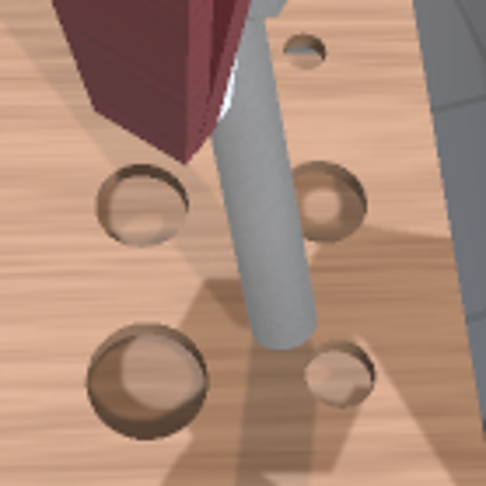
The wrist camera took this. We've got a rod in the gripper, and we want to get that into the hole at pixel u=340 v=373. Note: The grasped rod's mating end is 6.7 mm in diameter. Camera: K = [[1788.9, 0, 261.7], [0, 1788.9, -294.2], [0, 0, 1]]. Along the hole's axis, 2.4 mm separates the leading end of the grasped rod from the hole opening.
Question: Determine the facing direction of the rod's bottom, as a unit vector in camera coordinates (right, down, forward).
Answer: [0.13, 0.84, 0.53]
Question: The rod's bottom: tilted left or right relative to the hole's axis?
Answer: right
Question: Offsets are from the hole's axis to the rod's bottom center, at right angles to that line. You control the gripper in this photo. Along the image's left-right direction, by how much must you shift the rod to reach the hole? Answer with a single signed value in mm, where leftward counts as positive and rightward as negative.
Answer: -6.6 mm
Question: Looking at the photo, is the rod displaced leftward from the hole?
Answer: Yes
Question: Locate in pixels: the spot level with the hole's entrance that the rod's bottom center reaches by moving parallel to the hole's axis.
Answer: (281, 332)
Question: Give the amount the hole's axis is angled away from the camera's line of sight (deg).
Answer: 27
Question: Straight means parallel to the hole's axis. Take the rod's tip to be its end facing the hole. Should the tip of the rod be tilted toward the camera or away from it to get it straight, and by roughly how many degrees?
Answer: Away from the camera, 9°
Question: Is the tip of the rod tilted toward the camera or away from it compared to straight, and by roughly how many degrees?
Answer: Toward the camera, 9°
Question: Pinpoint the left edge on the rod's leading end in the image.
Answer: (250, 318)
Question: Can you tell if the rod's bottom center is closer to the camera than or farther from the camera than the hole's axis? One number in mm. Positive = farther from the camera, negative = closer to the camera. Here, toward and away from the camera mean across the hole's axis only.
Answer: 2.6
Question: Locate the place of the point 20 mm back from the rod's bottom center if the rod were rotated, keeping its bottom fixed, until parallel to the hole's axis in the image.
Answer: (304, 216)
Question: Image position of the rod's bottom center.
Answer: (283, 321)
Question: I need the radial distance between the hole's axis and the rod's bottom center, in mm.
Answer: 7.1
